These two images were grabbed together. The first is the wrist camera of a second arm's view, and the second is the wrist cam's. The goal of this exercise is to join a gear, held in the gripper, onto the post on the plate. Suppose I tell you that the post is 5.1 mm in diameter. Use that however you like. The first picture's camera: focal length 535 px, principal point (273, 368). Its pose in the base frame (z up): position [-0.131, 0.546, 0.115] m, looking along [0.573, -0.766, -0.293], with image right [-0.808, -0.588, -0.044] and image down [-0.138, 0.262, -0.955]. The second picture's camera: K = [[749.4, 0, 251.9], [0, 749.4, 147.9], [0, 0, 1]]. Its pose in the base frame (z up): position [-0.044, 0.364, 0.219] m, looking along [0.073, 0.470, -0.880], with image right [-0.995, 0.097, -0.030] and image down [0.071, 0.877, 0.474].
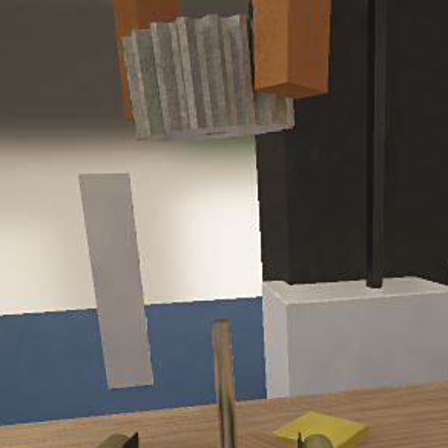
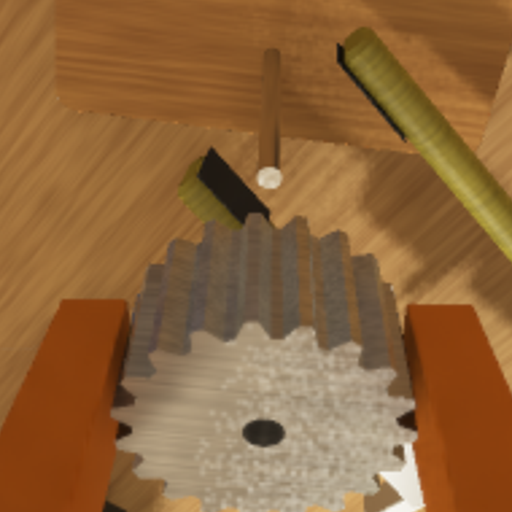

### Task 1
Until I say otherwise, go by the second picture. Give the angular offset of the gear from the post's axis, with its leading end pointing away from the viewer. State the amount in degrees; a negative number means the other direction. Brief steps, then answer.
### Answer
Leading end at (265, 316)
20 mm back along its center line: (263, 430)
If it were straight, that would be at (263, 423)
The difference has a component of 7.5 px away from the viewer
At about 5.61 px/mm, that's 7.5 / 5.61 = 1.3 mm
Its back end leans asin(1.3 / 20) = 4° that way, so its leading end points toward the viewer
Answer: -4

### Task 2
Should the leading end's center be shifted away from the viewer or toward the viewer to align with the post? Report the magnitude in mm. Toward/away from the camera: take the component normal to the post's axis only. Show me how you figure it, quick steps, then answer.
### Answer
The second picture: leading end at (265, 316), post at (269, 178)
The first picture: leading end at (216, 133), post at (219, 320)
Let g be the gap along the axis, d the offset away from the second picture's camera, and s the offset to the right in the second picture
s ≈ -0.2 mm
In the second picture it looks 20.5 mm out along the axis: 0.51 g + 0.86 d = 20.5
In the first picture it looks 45.8 mm out along the axis: 0.98 g - 0.13 d - 0.15 s = 45.8
Solving: g = 46.2 mm, d = -3.6 mm
Answer: Away, 3.6 mm
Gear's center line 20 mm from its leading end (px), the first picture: (205, 40)
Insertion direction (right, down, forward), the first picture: [0.04, 0.96, 0.29]
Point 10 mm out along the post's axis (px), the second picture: (269, 204)
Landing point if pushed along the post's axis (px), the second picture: (268, 162)
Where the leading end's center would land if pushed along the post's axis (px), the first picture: (229, 318)

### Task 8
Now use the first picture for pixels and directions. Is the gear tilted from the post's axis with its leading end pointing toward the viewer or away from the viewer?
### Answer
Away

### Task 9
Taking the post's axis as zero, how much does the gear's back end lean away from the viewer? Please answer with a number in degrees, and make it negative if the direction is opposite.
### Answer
-3

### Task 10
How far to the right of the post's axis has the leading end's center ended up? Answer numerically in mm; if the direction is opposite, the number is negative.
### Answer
+2.5
